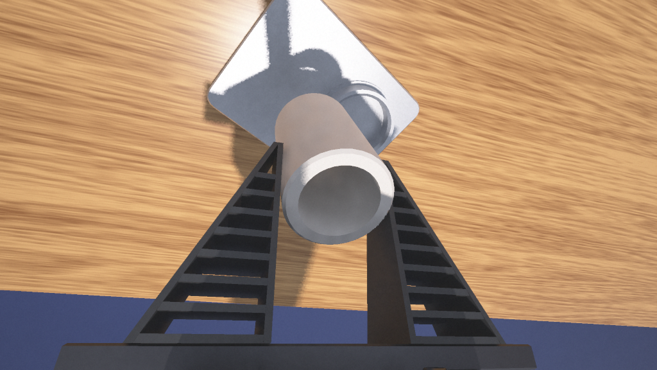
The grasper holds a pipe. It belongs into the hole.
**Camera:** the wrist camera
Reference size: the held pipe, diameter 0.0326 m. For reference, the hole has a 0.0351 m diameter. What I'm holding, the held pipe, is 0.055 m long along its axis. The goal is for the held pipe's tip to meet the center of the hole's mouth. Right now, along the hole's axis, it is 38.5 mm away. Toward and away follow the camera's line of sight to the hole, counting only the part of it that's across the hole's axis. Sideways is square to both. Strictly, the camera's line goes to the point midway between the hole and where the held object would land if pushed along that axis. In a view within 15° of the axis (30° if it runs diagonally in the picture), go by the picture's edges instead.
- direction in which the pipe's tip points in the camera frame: [-0.18, -0.51, 0.84]
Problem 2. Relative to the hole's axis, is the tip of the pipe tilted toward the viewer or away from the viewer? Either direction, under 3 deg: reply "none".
none
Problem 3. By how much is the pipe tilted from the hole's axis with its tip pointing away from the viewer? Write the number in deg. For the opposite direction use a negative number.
-1
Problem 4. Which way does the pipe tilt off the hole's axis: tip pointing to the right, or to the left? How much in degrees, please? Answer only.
1 deg left
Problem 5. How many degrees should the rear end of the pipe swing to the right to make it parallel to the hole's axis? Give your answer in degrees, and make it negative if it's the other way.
-1
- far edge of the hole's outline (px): [370, 151]
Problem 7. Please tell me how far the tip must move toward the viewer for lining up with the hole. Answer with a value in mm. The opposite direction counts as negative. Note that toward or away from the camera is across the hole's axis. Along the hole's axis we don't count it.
-25.9
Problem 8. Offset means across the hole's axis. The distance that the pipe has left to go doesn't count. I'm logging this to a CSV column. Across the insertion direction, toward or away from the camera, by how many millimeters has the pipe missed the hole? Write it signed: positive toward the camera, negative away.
25.9
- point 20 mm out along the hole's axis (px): [368, 140]
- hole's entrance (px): [358, 127]
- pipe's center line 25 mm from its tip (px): [322, 156]
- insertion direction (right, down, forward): [-0.15, -0.51, 0.85]
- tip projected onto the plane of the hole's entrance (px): [305, 105]
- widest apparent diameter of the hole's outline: 62 px
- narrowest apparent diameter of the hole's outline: 56 px
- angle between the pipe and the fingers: 33 deg
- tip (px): [313, 131]
